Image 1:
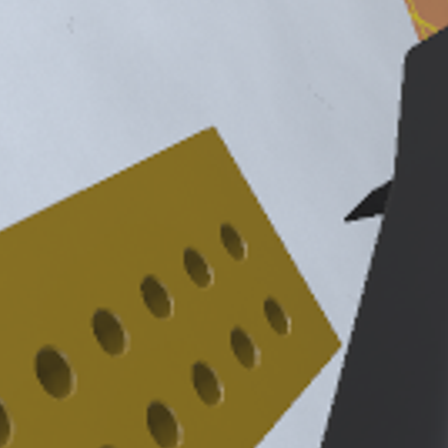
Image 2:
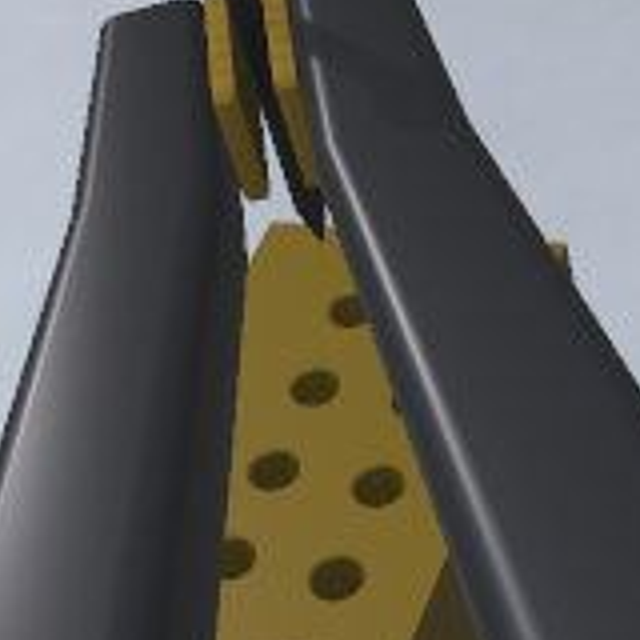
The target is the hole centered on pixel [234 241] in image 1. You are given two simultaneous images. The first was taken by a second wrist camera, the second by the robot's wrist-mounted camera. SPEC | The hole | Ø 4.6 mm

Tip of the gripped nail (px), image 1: (345, 220)
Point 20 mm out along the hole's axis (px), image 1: (374, 160)
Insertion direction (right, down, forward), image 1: [-0.82, 0.50, 0.28]
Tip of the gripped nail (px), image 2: (321, 240)
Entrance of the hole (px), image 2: (353, 308)
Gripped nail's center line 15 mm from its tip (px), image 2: (278, 106)
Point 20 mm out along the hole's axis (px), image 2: (303, 151)
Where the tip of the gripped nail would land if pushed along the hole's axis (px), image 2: (362, 367)
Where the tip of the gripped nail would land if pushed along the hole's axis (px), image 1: (225, 288)
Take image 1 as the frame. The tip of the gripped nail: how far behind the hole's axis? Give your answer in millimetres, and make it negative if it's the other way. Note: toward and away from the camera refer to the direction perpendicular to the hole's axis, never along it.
-6.9
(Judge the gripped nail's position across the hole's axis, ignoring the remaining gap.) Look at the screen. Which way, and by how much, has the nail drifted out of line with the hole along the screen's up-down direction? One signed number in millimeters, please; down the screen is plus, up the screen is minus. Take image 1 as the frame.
+4.1 mm
